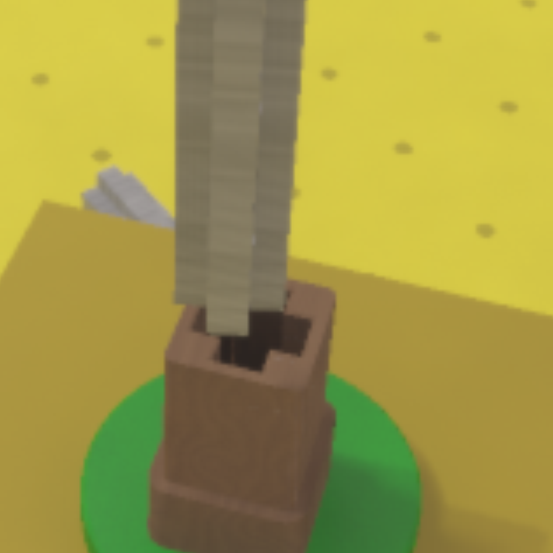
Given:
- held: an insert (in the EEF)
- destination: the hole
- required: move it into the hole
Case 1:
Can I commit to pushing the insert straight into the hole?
No. Swing the insert's rear end 3° farther from the camera, pivoting on its tip. Roll it 13° clockwise, as seen from its rear end. Move the insert 3.2 mm right and 11.1 mm farther from the camera. Then guide it straight in.
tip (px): [230, 294]
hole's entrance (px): [252, 323]
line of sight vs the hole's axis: 43°
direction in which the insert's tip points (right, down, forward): [-0.05, 0.73, 0.68]
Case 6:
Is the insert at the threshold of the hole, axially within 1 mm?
no
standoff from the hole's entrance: 17.2 mm
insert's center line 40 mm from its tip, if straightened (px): [243, 45]
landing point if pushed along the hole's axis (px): [225, 383]
